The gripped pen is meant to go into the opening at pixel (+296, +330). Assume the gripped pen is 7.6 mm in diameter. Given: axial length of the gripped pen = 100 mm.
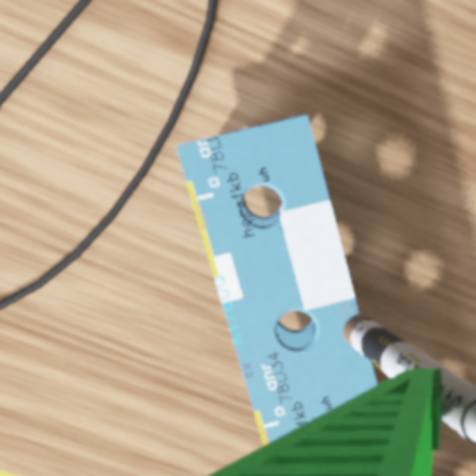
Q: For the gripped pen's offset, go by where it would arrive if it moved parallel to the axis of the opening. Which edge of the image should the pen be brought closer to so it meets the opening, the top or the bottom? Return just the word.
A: bottom
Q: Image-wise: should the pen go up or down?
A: Down
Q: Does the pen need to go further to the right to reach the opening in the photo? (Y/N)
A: N
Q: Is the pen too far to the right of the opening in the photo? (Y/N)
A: Y
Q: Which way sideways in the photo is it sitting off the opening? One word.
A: right
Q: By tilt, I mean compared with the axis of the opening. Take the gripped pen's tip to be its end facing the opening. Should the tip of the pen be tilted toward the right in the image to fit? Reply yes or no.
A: yes
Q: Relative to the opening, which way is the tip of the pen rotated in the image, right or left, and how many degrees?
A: Left, 8.6 degrees
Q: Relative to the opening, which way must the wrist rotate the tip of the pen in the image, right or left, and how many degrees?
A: Right, 8.6 degrees
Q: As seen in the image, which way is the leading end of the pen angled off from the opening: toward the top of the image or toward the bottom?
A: bottom
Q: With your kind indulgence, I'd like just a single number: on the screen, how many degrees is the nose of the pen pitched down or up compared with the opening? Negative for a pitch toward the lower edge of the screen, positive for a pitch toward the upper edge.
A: -2.2°
